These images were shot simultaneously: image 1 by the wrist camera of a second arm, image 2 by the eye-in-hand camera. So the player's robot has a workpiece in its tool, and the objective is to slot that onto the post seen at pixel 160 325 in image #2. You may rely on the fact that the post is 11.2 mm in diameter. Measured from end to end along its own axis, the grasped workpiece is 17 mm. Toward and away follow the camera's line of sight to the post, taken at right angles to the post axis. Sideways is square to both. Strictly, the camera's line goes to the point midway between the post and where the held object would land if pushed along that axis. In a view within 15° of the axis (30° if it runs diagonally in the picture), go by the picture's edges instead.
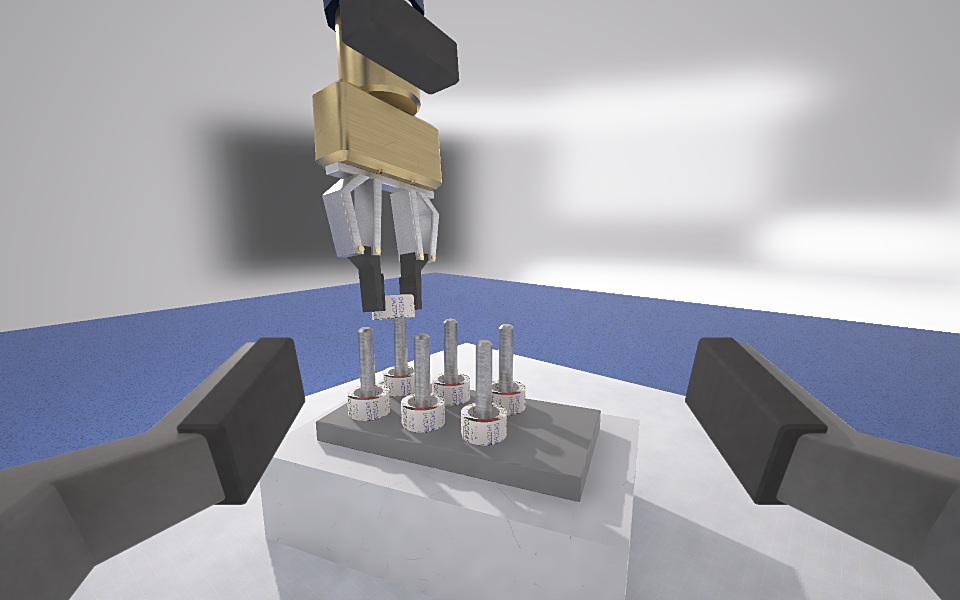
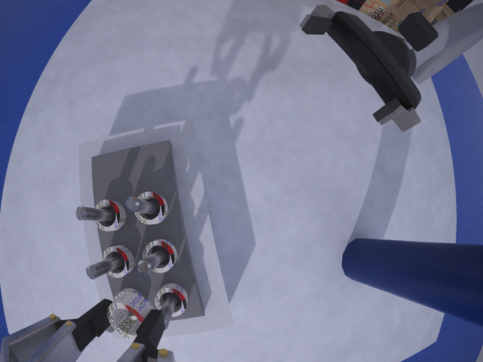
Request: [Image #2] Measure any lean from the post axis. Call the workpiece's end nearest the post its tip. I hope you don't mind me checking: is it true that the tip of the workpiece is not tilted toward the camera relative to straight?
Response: No
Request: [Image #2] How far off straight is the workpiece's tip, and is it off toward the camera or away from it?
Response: 13.5°, toward the camera
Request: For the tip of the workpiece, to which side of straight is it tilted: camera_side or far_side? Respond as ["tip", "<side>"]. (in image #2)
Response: ["tip", "camera_side"]
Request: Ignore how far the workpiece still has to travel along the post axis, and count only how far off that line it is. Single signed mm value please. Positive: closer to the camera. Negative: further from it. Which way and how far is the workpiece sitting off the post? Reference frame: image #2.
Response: 4.0
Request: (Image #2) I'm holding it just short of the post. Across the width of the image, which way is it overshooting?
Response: To the left.
